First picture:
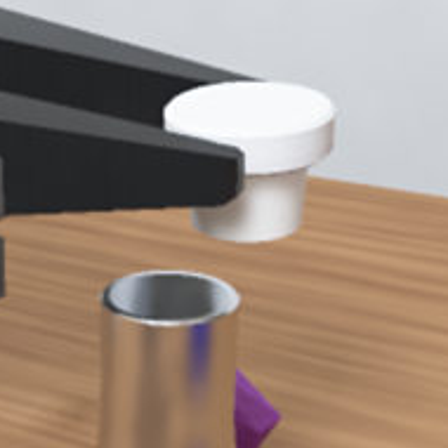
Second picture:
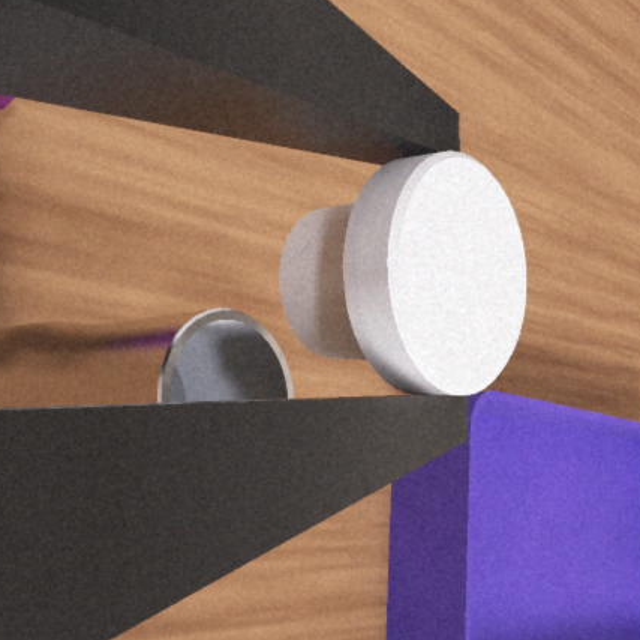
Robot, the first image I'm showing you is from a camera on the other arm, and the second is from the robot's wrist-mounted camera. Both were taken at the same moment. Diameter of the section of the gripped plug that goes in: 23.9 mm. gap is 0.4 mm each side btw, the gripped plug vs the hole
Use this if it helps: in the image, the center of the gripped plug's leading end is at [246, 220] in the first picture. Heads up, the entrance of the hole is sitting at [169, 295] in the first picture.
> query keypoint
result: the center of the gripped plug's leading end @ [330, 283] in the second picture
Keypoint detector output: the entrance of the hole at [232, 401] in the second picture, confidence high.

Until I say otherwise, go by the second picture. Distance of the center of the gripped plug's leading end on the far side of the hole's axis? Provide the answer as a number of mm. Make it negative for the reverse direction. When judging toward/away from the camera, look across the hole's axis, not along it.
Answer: 11.2
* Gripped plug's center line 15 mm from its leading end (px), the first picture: [247, 152]
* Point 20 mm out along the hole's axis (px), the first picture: [171, 203]
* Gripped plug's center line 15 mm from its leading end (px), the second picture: [410, 277]
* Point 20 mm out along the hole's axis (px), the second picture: [333, 396]
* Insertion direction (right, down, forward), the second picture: [-0.80, 0.05, 0.60]
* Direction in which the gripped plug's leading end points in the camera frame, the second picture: [-0.79, 0.01, 0.61]
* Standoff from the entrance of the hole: 12.2 mm
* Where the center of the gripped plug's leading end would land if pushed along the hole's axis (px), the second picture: [272, 291]
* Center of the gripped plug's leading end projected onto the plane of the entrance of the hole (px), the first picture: [243, 274]
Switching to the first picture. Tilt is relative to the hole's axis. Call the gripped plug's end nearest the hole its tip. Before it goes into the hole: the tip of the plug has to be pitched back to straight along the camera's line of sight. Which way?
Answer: Toward the lens
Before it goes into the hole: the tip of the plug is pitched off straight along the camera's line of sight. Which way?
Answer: Away from the lens
